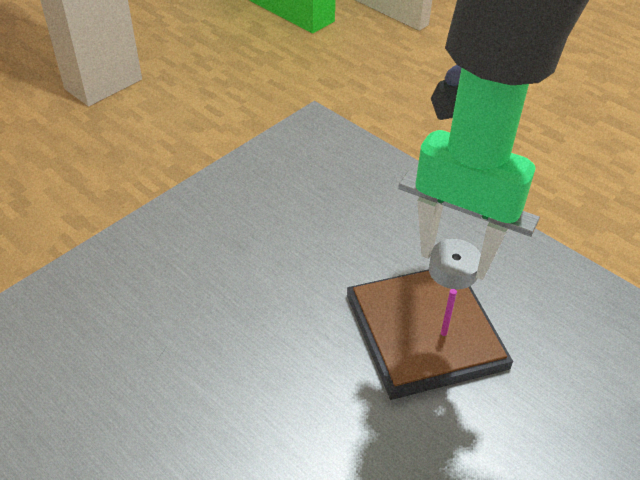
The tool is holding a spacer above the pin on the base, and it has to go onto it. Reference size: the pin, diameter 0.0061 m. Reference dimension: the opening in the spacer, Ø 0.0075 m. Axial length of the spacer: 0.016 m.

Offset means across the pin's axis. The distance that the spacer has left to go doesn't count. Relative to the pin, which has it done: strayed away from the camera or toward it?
toward
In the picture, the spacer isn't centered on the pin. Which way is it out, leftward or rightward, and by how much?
Leftward, 4 mm
